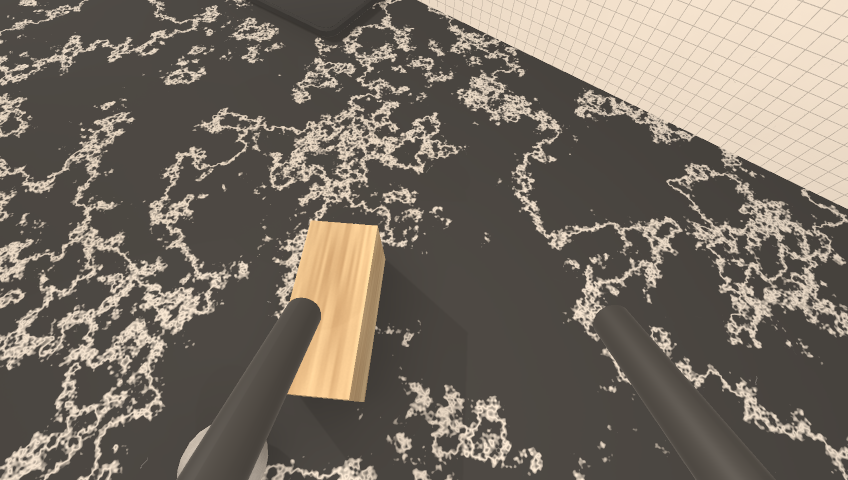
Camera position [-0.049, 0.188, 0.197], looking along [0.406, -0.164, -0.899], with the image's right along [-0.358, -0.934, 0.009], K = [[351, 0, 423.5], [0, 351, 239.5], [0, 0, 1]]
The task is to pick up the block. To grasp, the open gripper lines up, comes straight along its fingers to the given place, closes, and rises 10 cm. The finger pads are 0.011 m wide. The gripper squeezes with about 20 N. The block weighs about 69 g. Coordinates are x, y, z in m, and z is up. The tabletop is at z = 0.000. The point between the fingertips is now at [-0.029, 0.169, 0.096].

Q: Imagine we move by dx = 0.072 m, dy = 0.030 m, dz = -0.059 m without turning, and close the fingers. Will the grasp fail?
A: No

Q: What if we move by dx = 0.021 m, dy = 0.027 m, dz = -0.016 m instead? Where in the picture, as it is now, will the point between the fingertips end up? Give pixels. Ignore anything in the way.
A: [356, 298]

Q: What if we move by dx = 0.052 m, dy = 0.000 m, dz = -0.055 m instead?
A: [404, 244]

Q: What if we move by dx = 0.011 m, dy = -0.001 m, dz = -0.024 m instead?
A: [442, 302]

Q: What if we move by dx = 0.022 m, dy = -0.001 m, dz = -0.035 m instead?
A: [430, 285]

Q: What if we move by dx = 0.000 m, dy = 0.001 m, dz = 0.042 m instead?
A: [474, 260]

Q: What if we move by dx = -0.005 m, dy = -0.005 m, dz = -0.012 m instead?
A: [475, 334]

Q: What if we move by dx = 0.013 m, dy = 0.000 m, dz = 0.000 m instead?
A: [440, 277]
